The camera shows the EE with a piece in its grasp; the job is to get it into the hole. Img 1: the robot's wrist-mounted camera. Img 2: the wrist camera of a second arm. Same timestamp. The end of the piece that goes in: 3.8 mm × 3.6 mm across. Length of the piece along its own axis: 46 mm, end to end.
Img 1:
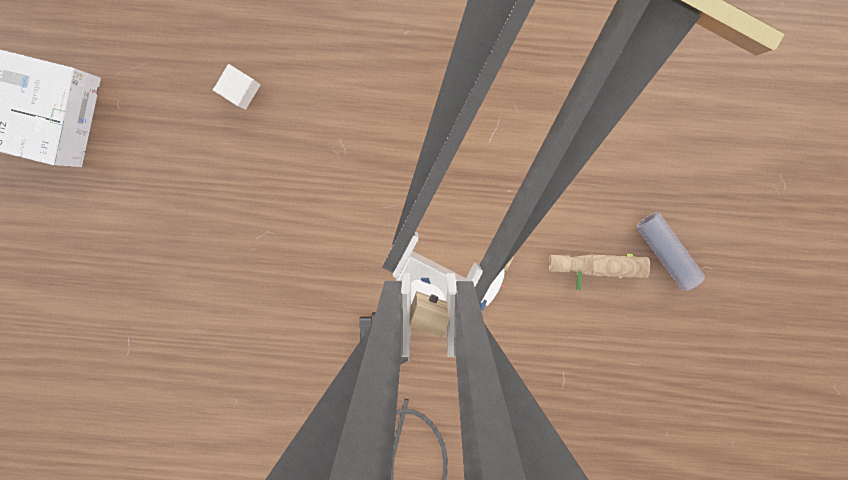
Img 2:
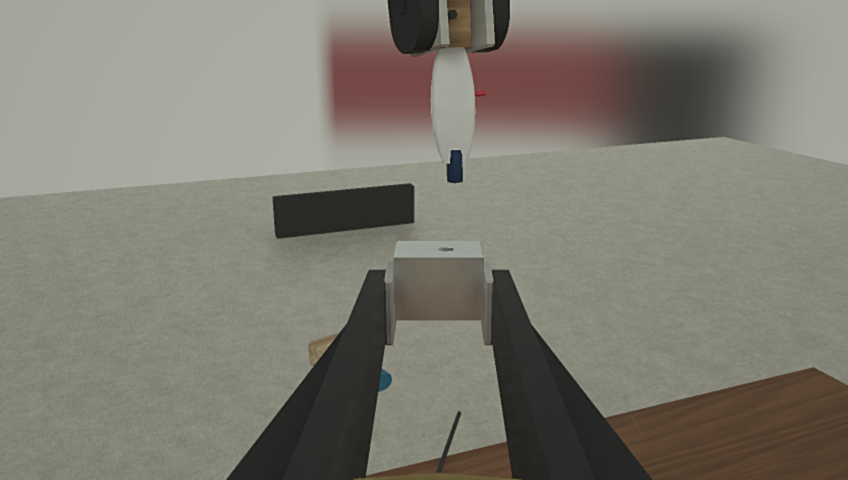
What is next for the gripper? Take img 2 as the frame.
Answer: Tilt the piece's tail end 2° right, pivoting on its tip. Twist it 7° clockwise, as seen from its tail end. Move the piece 2.1 mm left and 3.5 mm farther from the camera. Then guide it straight in.
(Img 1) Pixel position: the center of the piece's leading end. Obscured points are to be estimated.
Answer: (424, 282)
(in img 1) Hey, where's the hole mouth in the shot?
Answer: (425, 286)
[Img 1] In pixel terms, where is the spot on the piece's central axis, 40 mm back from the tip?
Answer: (429, 315)
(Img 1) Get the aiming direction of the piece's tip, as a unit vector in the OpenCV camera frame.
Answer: [-0.03, -0.14, 0.99]
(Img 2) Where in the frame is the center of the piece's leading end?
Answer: (455, 181)
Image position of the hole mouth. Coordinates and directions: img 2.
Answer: (446, 248)
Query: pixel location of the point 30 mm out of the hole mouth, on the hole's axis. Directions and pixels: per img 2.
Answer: (446, 122)
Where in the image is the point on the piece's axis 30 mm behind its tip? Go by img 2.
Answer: (451, 46)
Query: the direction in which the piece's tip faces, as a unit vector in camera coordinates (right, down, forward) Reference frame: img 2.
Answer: [0.04, 0.96, 0.27]
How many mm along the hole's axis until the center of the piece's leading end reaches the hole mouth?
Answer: 17.0 mm
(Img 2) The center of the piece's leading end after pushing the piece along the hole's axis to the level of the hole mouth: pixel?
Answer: (455, 253)
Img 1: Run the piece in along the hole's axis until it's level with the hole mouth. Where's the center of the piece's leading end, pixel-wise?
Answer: (425, 273)
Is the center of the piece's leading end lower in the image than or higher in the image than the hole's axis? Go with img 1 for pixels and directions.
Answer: higher
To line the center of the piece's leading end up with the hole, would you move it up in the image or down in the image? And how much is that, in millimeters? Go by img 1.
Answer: down, 4.1 mm
